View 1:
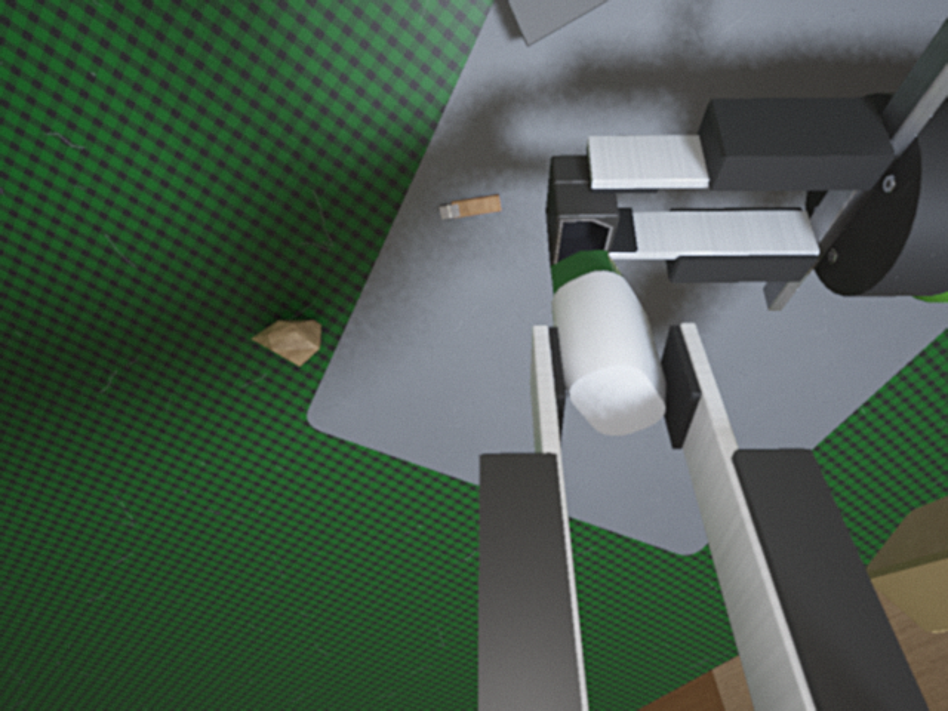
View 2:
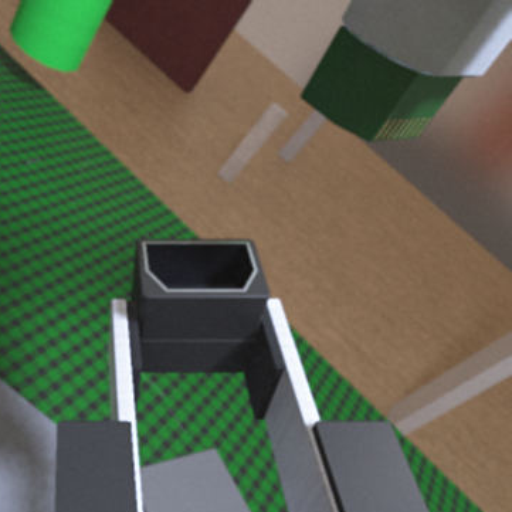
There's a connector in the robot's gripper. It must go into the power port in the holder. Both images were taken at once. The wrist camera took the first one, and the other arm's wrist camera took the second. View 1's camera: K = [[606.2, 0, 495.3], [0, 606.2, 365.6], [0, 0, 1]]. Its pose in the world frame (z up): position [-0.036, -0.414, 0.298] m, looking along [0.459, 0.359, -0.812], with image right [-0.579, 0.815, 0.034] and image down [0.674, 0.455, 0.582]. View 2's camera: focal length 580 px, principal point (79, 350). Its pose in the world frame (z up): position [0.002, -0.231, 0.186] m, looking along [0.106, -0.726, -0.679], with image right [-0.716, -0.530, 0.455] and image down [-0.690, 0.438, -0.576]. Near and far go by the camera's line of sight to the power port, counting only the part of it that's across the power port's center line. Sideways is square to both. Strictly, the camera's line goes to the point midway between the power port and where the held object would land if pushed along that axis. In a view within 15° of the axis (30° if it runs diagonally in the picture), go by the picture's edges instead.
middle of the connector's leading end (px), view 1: (594, 282)
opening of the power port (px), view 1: (582, 244)
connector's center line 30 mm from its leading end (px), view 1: (611, 369)
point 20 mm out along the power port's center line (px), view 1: (588, 298)
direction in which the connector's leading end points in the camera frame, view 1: [-0.01, -0.73, 0.69]
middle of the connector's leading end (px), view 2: (363, 118)
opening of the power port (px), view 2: (200, 265)
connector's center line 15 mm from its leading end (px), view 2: (424, 28)
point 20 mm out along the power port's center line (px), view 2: (217, 182)
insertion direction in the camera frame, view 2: [0.00, 0.66, 0.75]
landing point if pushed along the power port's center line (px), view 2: (310, 256)
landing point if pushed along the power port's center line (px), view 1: (583, 189)
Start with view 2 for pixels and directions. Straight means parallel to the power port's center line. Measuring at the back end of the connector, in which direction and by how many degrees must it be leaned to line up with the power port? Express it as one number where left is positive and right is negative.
+15°
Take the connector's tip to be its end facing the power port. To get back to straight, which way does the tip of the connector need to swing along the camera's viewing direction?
Away from the camera
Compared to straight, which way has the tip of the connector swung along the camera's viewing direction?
Toward the camera
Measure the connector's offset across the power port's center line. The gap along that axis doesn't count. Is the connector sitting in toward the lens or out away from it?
out
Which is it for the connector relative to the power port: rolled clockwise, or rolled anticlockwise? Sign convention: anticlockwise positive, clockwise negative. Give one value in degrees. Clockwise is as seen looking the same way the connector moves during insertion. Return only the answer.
32
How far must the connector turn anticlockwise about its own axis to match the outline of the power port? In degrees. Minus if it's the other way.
-32
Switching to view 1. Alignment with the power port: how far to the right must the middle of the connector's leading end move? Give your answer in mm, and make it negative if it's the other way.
-1.9
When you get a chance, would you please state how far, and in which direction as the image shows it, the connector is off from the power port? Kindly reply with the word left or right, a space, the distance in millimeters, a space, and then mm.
right 1.9 mm
